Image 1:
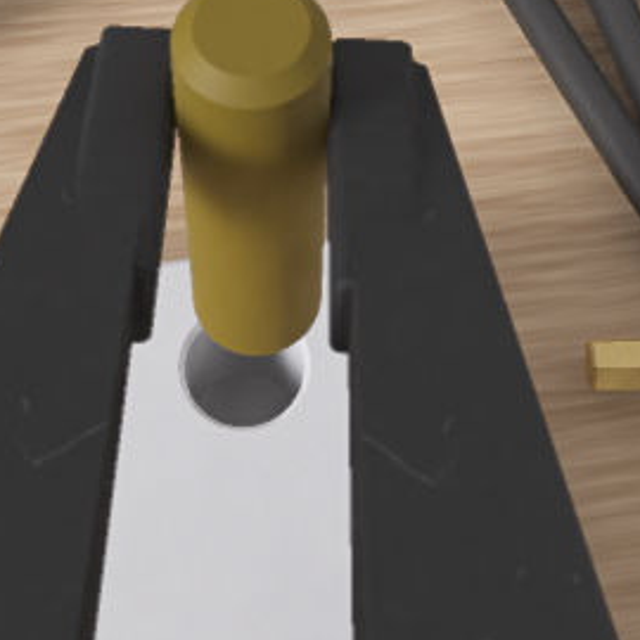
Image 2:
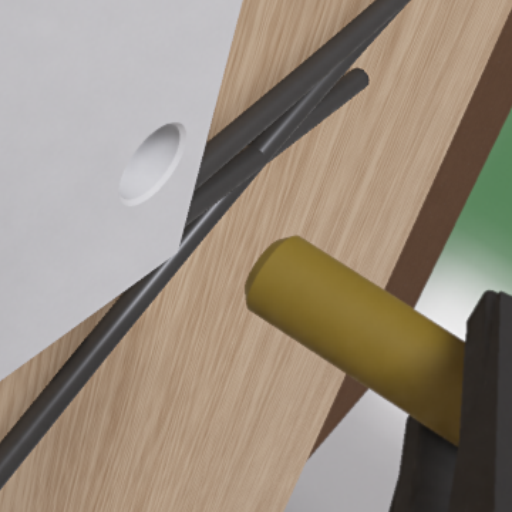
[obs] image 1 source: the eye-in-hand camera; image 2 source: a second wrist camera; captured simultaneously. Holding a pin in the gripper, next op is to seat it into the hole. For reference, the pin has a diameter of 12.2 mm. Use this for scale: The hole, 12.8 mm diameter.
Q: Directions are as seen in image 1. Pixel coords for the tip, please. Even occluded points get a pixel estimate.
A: (257,301)
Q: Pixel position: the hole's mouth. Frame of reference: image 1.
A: (244,365)
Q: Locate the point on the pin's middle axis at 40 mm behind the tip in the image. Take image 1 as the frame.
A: (251,64)
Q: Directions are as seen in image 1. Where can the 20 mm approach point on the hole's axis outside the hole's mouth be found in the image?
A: (243,276)
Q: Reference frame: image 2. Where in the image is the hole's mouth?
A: (153,164)
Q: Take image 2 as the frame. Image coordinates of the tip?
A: (264,266)
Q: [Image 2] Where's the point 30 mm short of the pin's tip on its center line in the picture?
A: (446,383)
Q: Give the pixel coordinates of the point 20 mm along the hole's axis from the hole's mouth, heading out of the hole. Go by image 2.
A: (265,237)
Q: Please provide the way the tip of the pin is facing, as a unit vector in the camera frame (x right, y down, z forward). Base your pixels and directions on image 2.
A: [-0.85, -0.51, 0.15]
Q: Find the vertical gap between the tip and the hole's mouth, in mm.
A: 23.1 mm
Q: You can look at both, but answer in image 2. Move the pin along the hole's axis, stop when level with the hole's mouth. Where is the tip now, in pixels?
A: (132,180)
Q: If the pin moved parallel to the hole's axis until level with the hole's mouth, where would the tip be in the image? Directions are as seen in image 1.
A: (257,402)
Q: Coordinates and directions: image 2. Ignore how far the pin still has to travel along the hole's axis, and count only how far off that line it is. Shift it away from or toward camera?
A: Away
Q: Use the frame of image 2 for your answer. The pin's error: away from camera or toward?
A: Toward the camera.
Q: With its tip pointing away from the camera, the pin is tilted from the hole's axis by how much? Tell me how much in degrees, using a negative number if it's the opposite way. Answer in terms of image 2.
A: 1
